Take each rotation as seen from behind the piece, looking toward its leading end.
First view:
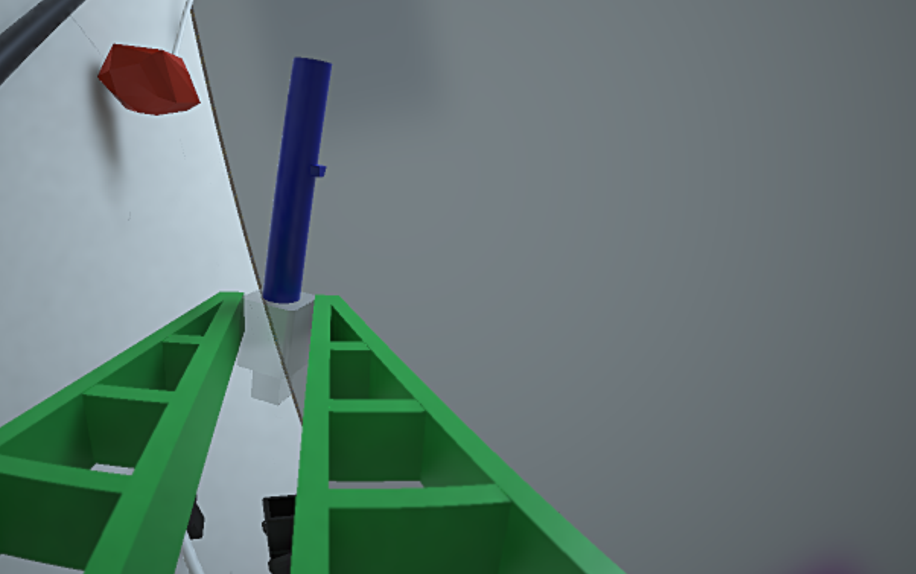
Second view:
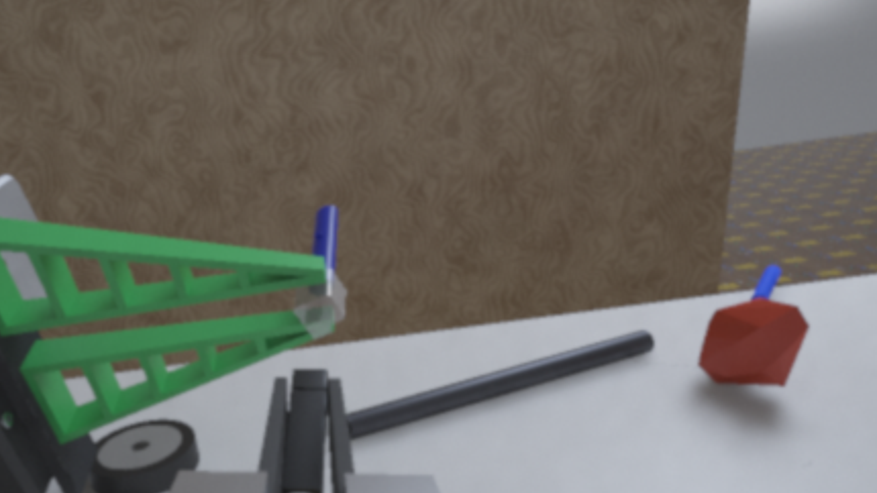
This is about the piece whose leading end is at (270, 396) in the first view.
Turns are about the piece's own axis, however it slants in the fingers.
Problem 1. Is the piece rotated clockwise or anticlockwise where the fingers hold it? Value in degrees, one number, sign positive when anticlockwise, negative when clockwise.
-21

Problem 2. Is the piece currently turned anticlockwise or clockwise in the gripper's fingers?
Clockwise

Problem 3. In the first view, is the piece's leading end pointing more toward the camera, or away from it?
Away
